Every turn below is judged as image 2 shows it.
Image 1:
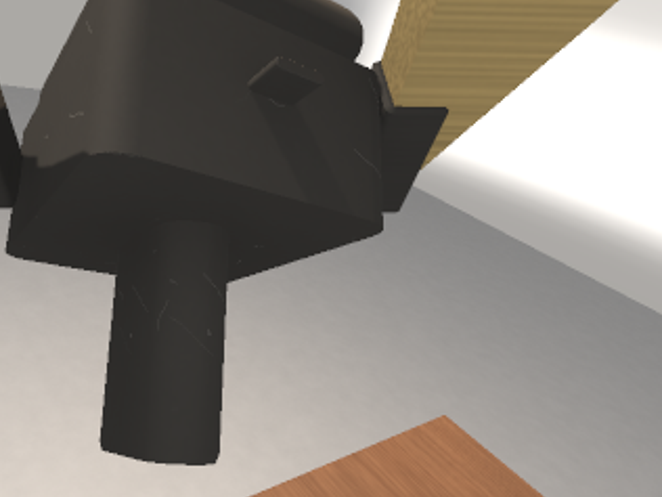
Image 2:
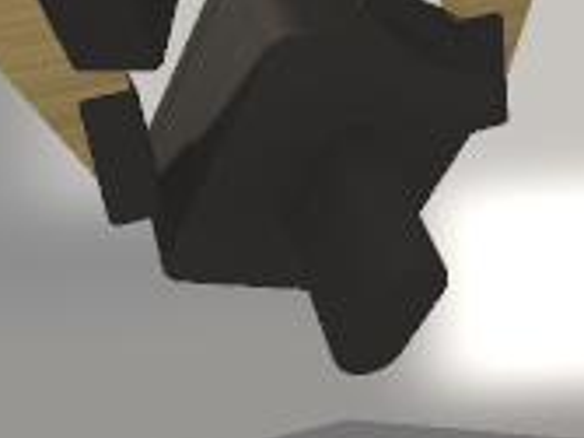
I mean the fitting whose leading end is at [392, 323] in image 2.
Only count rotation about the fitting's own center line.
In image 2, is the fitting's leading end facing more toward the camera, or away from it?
Toward
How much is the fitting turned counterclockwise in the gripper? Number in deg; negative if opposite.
-27
